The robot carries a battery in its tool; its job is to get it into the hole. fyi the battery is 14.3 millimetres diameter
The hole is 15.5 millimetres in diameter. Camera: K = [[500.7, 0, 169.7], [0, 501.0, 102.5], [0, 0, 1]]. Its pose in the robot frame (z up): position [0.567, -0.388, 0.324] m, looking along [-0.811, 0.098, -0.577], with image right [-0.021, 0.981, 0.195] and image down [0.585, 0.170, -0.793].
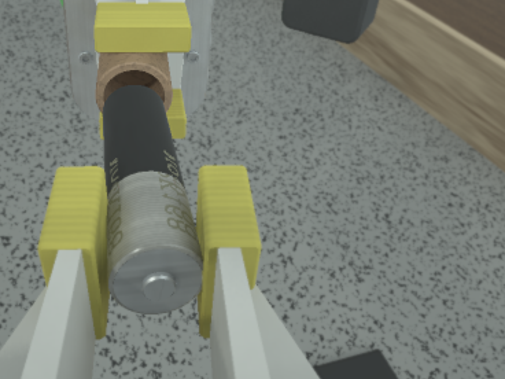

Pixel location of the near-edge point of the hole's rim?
(133, 70)
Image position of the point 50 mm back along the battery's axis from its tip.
(158, 282)
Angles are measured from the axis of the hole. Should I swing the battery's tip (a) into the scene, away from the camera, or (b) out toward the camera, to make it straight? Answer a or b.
b
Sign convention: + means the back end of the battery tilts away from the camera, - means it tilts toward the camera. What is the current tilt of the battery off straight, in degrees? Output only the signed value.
-4
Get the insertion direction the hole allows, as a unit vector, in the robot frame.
[-0.99, -0.08, -0.07]
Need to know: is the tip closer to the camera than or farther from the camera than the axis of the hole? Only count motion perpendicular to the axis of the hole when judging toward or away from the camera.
Closer
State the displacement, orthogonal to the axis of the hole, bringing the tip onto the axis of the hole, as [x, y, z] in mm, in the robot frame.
[0.2, 0.7, -2.9]
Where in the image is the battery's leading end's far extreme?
(134, 137)
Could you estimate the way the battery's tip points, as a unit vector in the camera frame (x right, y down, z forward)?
[-0.13, -0.48, 0.87]
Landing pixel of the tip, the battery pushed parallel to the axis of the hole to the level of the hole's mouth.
(133, 86)
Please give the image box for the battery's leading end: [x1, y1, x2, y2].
[102, 84, 164, 137]
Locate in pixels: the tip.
(133, 111)
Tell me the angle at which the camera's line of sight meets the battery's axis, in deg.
30°
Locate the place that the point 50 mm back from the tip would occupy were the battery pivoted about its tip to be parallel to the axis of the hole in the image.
(136, 300)
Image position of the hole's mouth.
(134, 97)
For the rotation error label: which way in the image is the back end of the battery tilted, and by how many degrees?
Right, 4°
